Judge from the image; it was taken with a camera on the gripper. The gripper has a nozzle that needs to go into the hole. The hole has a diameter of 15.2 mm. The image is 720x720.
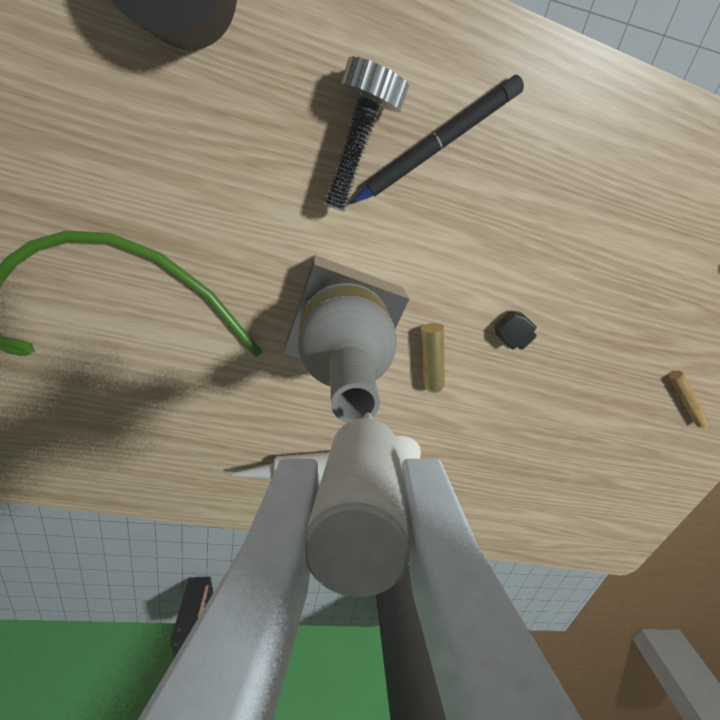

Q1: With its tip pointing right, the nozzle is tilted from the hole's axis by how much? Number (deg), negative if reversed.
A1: 5

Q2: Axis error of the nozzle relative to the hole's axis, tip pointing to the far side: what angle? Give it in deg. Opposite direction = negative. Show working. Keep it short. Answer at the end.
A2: If it were straight, the nozzle would be seen about 37° from end-on
It's seen about 19° from end-on
Its tail end leans 37 - 19 = 18° to the near side, so its tip points to the far side
Answer: 18

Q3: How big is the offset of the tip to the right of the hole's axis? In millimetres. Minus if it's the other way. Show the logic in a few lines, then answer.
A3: Tip at (368, 415), hole at (355, 404)
Gap along the axis ≈ 7.6 mm
Pushed straight in, it lands at (366, 404)
Its miss has a component of 10.5 px right
Scale that way ≈ 2.55 px/mm
Offset = 10.5 / 2.55 = 4.1 mm
Answer: 4.1

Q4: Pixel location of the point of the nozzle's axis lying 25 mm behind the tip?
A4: (365, 442)

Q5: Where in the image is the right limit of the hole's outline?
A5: (374, 401)

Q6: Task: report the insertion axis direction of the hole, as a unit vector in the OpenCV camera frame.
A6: [-0.09, -0.47, 0.88]

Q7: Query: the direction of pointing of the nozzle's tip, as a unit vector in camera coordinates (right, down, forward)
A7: [0.05, -0.20, 0.98]

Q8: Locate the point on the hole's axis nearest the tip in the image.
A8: (357, 415)

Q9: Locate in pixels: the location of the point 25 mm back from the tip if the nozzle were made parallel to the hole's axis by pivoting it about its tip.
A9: (376, 461)
